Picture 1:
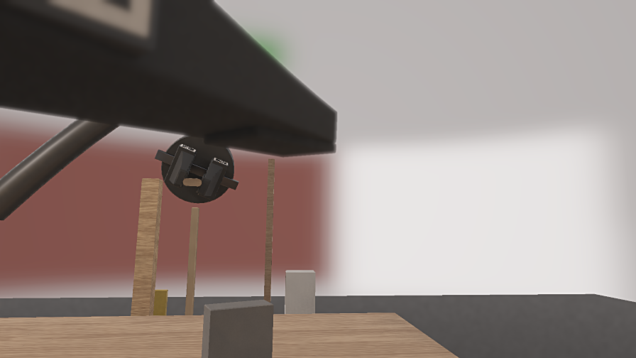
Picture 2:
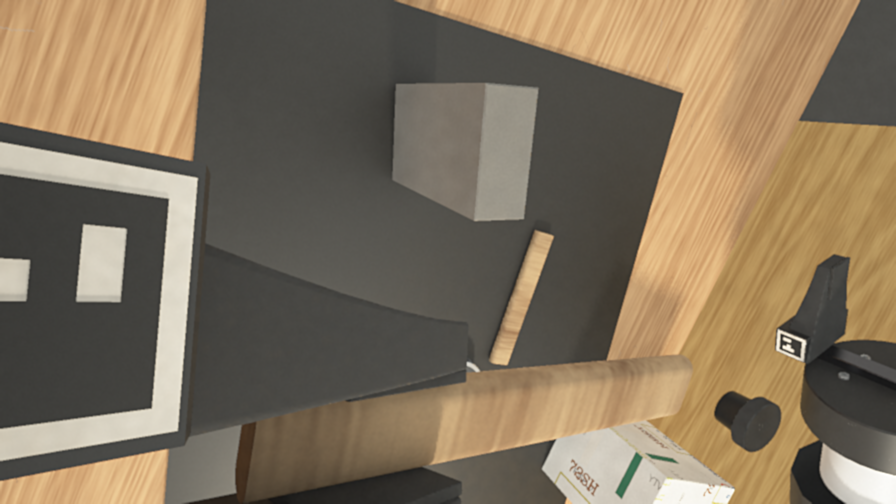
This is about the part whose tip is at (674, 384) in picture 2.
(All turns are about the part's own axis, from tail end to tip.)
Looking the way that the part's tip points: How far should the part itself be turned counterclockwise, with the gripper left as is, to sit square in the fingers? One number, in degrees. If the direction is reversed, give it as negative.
19

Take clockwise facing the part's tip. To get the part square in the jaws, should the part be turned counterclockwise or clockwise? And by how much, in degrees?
clockwise, 19°

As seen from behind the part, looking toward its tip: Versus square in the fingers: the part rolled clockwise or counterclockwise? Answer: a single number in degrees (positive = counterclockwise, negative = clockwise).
-19

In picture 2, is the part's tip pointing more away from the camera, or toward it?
away

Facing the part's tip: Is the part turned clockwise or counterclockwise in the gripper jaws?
counterclockwise
